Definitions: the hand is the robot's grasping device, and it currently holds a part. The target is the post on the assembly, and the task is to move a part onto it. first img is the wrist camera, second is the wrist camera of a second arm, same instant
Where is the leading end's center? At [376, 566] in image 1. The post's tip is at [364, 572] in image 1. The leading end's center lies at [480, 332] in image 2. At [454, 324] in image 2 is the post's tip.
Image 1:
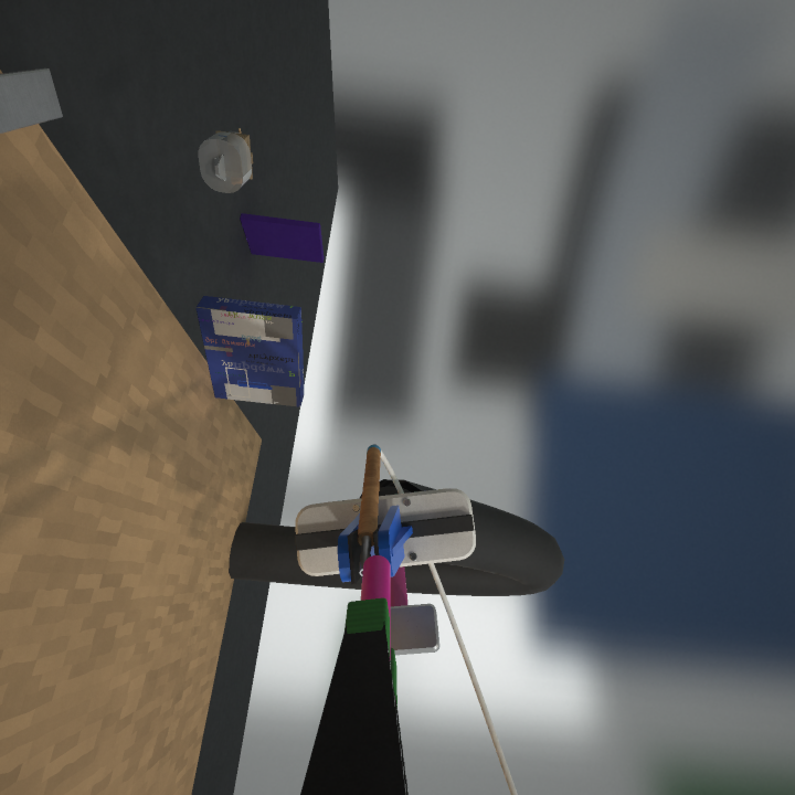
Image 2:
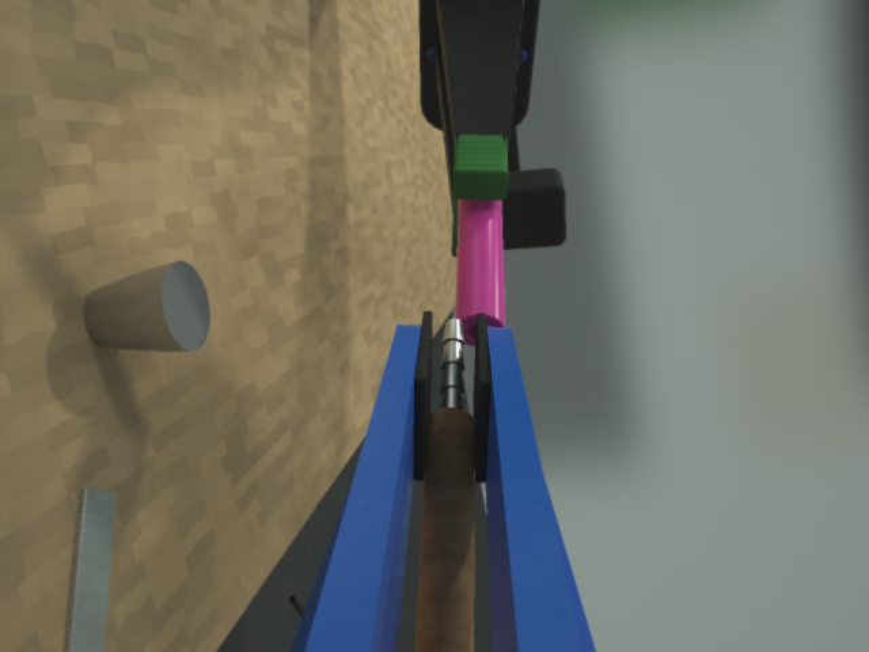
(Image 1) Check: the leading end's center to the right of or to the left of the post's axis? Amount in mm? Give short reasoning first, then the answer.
Leading end at [376, 566], post at [364, 572]
Gap along the axis ≈ 0.2 mm
Pushed straight on, it lands at [376, 566]
Its miss has a component of 12.3 px right
Scale that way ≈ 2.57 px/mm
Offset = 12.3 / 2.57 = 4.8 mm
Answer: 4.8 mm right

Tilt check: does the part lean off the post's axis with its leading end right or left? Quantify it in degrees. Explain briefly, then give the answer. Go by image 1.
Leading end at [376, 566]
10 mm back along its center line: [376, 583]
If it were straight, that would be at [376, 583]
The difference has a component of 0.0 px left
At about 2.72 px/mm, that's 0.0 / 2.72 = 0.0 mm
Its back end leans asin(0.0 / 10) = 0° that way
Answer: 0°

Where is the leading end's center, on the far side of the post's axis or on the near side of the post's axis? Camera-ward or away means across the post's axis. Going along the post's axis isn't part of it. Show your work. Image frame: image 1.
Leading end at [376, 566], post at [364, 572]
Gap along the axis ≈ 0.2 mm
Pushed straight on, it lands at [376, 566]
Its miss has a component of 7.2 px to the near side
Scale that way ≈ 2.22 px/mm
Offset = 7.2 / 2.22 = 3.2 mm
Answer: near side
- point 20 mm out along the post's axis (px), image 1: [361, 608]
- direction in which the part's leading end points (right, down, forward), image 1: [-0.02, -0.27, 0.96]
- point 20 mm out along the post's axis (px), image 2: [456, 256]
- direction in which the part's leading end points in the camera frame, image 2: [-0.04, 0.74, -0.67]
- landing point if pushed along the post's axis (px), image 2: [480, 332]
